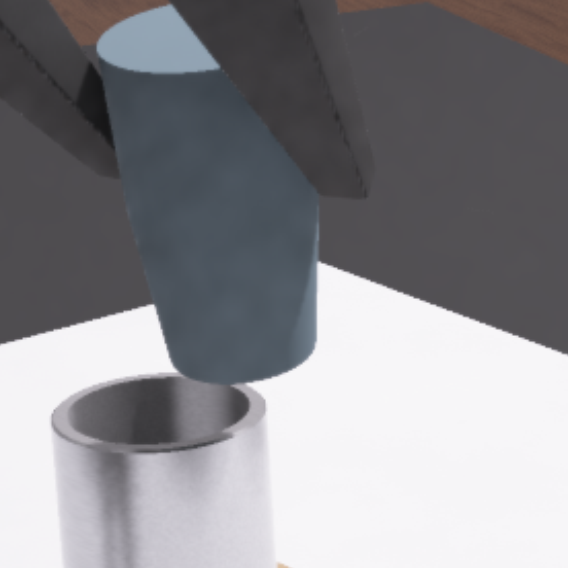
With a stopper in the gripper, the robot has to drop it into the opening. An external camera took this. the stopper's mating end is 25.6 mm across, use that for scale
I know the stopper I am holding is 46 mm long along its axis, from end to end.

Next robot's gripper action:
Swing the stopper's top 4° right and 8° farther from the camera, pivoting on its tip. Move the stopper 12.4 mm left and 17.0 mm farther from the camera. Then guide it straight in.

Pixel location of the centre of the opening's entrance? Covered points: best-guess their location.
(158, 409)

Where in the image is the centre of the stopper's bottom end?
(242, 348)

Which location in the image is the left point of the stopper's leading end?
(169, 357)

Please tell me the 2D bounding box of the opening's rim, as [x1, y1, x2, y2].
[66, 377, 250, 444]

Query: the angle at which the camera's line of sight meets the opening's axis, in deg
69°

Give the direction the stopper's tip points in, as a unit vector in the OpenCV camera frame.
[0.13, 0.92, 0.37]

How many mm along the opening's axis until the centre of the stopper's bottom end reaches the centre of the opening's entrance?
14.5 mm

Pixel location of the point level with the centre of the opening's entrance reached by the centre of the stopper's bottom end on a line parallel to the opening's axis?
(249, 448)

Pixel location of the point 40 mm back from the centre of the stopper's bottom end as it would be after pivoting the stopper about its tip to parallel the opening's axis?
(224, 61)
